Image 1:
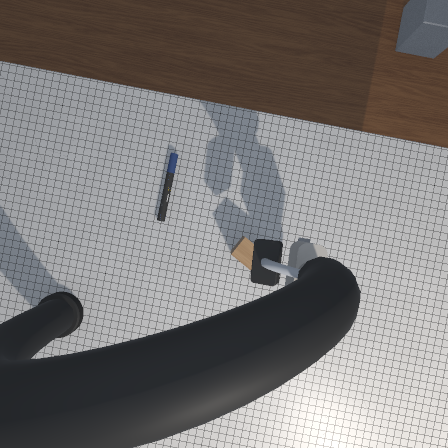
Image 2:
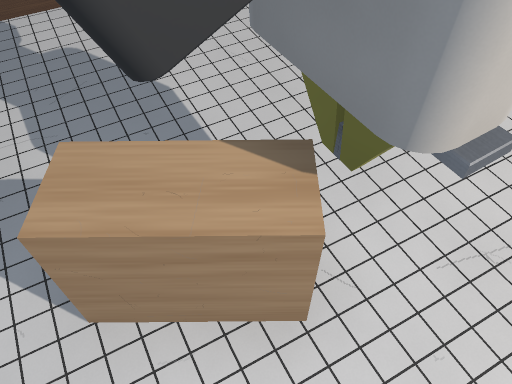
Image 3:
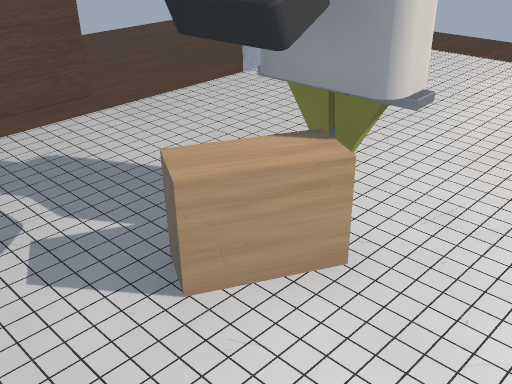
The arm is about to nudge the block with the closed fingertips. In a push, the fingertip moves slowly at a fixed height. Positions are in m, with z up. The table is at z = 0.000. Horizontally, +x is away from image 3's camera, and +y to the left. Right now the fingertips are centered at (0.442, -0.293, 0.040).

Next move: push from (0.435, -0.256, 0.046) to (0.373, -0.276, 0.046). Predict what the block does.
It slides, and turns clockwise by about 55° (seen from above).
